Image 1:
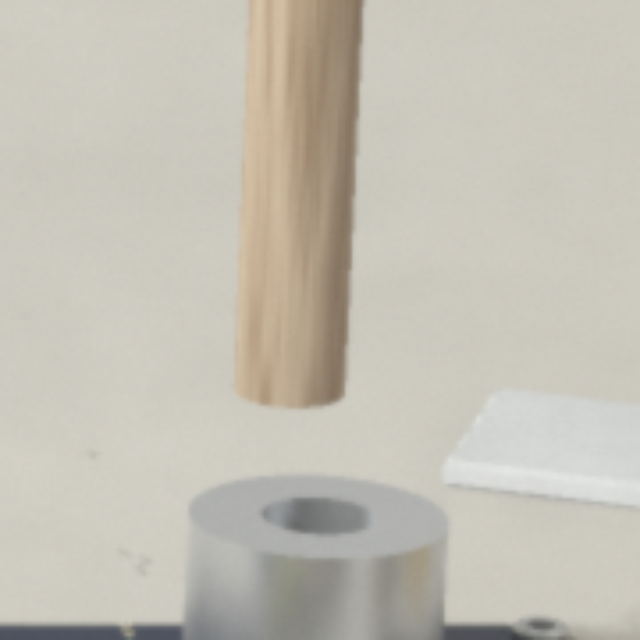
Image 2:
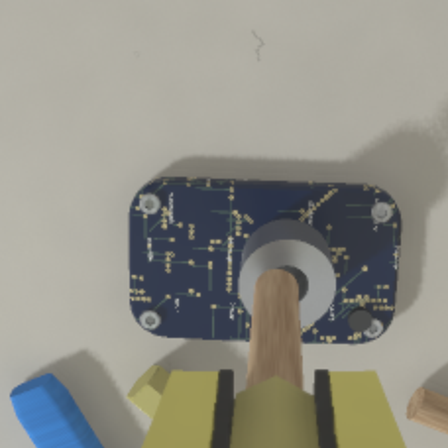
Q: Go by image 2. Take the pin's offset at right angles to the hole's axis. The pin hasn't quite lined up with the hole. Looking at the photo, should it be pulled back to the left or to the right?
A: It should be pulled back to the right.

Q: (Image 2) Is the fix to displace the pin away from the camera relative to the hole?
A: Yes
